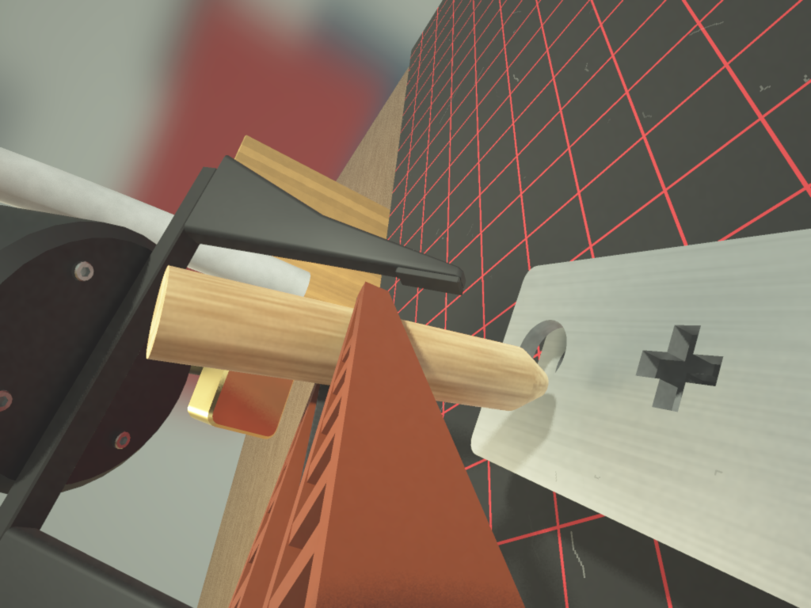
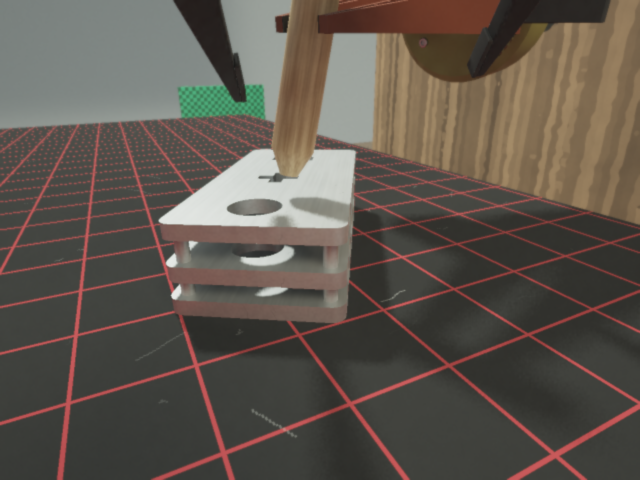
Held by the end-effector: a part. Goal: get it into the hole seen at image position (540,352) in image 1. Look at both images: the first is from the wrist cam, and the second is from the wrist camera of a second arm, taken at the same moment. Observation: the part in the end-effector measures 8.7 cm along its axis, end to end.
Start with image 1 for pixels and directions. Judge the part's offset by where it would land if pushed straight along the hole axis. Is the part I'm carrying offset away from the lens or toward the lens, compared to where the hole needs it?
It's offset toward the lens.
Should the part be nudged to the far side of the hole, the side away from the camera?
Yes
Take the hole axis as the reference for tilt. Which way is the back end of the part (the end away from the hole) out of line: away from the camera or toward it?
Toward it
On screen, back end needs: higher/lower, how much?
Higher, 8.7°
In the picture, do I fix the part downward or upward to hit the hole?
Fix it upward in the picture.
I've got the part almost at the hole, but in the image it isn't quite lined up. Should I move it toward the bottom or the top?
top
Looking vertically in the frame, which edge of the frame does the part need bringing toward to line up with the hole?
The top edge
